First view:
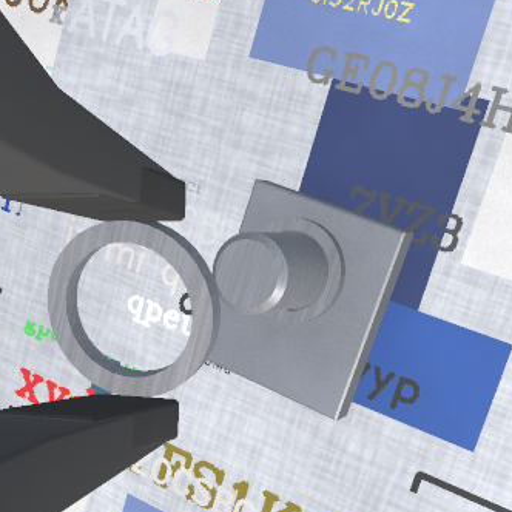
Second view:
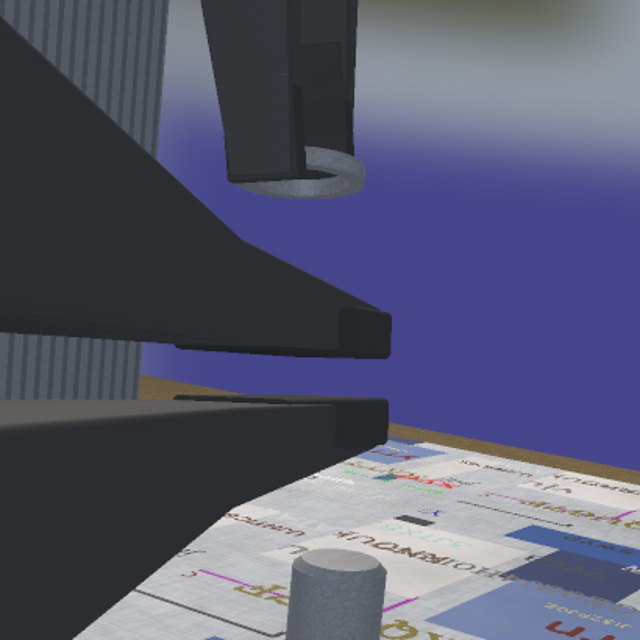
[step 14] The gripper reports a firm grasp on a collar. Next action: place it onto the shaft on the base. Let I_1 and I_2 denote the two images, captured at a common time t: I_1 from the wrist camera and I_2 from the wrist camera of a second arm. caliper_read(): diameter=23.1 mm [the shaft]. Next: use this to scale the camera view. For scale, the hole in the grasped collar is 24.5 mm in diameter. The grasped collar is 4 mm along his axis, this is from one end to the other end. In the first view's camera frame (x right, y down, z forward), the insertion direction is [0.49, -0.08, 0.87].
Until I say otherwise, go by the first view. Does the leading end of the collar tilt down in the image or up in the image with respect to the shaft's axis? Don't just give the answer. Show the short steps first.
Leading end at (137, 305)
10 mm back along its center line: (112, 319)
If it were straight, that would be at (105, 309)
The difference has a component of 10.3 px down in the image
At about 5.84 px/mm, that's 10.3 / 5.84 = 1.8 mm
Its rear end leans asin(1.8 / 10) = 10° that way, so its leading end points up in the image
=> up
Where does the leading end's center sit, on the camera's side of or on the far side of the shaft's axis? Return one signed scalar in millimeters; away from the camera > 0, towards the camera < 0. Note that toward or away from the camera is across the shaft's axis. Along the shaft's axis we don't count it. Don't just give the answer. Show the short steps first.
The first view: leading end at (137, 305), shaft at (246, 273)
The second view: leading end at (297, 182), shaft at (340, 559)
Let g be the gap along the axis, d the offset away from the first view's camera, and s the offset downward in the first view
s ≈ 4.8 mm
In the first view it looks 20.0 mm out along the axis: 0.43 g + 0.9 d - 0.02 s = 20.0
In the second view it looks 88.2 mm out along the axis: 0.96 g - 0.05 d + 0.27 s = 88.2
Solving: g = 89.5 mm, d = -20.4 mm
=> -20.4
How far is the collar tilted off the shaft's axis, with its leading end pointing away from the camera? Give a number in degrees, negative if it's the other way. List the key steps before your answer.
Leading end at (137, 305)
10 mm back along its center line: (112, 319)
If it were straight, that would be at (105, 309)
The difference has a component of 5.2 px towards the camera
At about 4.85 px/mm, that's 5.2 / 4.85 = 1.1 mm
Its rear end leans asin(1.1 / 10) = 6° that way, so its leading end points away from the camera
=> 6
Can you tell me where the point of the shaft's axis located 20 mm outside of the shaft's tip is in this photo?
(212, 276)
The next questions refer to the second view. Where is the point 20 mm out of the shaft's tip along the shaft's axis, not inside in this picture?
(348, 479)
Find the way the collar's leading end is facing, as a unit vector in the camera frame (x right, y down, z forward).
[-0.02, 1.00, -0.07]
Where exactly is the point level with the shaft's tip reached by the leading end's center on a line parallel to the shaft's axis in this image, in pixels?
(264, 543)
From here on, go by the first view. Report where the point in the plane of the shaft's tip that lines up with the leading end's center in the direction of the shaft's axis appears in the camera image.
(317, 285)
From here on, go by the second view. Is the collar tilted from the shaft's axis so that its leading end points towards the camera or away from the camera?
towards
